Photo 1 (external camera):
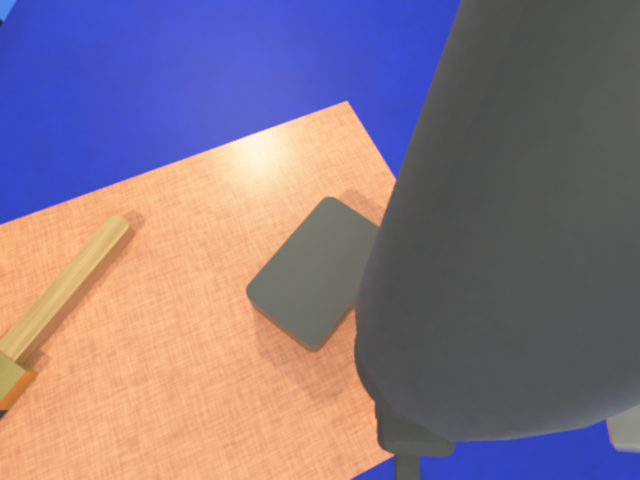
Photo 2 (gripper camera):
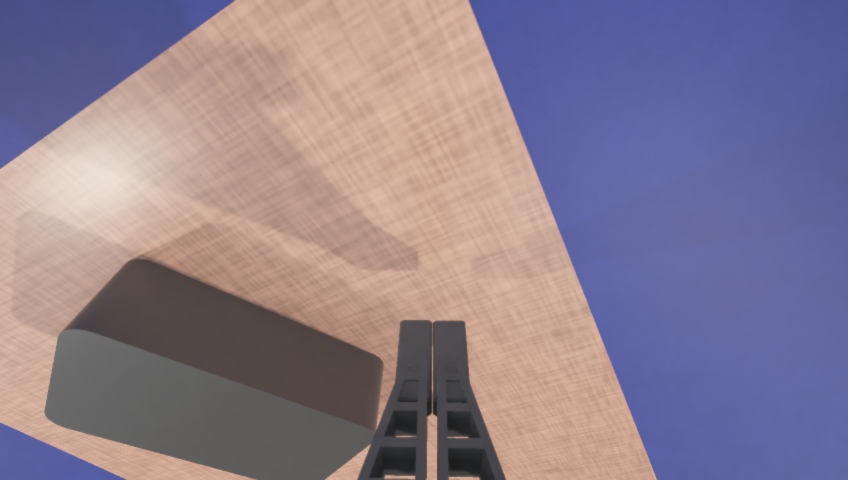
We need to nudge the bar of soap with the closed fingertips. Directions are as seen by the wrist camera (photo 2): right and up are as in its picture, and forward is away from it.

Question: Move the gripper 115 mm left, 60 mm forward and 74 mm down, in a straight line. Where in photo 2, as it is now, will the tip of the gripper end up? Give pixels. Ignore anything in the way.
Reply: (164, 467)

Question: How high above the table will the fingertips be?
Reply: 17 mm

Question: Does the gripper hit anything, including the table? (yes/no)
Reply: yes

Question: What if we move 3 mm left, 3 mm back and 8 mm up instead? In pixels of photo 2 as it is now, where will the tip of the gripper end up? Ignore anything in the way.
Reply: (420, 302)

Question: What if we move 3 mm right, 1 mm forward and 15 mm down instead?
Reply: (443, 379)

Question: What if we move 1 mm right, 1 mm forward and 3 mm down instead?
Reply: (435, 340)
